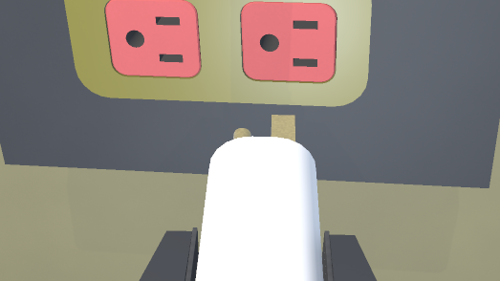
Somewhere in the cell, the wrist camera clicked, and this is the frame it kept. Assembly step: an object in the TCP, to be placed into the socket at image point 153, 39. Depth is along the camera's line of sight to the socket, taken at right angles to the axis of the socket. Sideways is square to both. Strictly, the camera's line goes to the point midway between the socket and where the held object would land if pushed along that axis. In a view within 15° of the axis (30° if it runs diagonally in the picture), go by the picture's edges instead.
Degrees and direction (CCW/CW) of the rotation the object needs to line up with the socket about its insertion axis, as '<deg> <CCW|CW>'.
3 CCW
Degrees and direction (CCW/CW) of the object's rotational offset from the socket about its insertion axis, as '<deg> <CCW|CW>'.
3 CW
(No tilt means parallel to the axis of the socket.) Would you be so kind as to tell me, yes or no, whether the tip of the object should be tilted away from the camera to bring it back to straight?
Yes
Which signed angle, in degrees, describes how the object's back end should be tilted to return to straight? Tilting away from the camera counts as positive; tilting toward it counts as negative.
-4°
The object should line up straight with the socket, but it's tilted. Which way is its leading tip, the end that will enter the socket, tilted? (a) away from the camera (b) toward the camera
b
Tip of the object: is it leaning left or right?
Left.
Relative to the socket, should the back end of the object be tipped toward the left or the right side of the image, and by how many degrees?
Toward the left side, 8 degrees
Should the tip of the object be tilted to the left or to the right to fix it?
The tip should be tilted to the right.
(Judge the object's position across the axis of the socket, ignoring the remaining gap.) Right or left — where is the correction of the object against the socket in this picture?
Left
